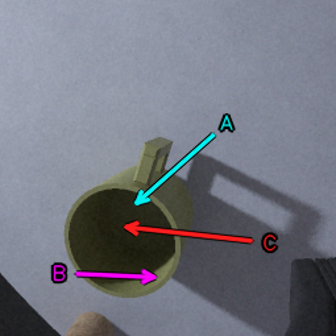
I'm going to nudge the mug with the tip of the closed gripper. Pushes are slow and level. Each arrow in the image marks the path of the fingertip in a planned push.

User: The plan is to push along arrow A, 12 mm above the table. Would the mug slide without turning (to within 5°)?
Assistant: No
